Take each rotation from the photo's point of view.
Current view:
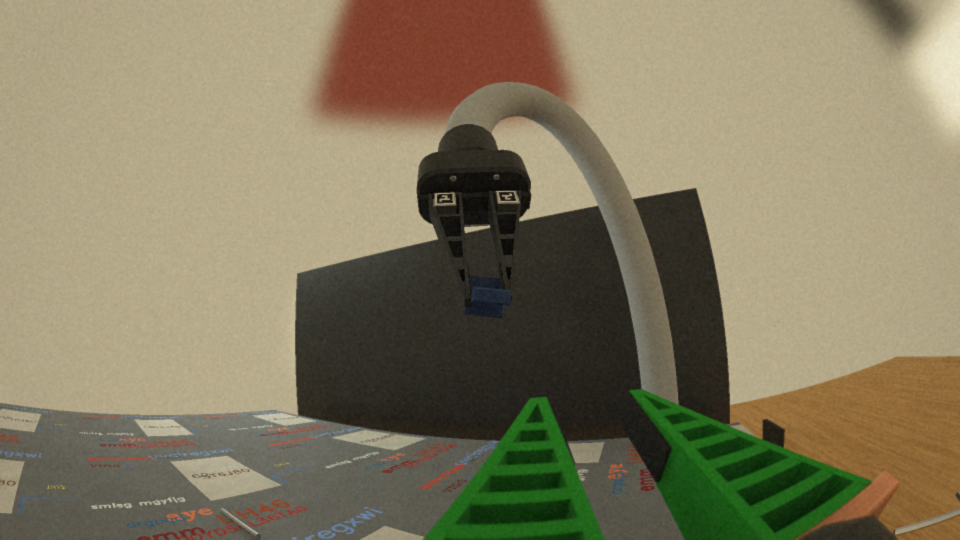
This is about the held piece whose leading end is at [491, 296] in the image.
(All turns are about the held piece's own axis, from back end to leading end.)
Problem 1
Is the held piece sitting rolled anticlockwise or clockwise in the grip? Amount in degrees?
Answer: clockwise, 9 degrees
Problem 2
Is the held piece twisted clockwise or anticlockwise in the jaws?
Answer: clockwise
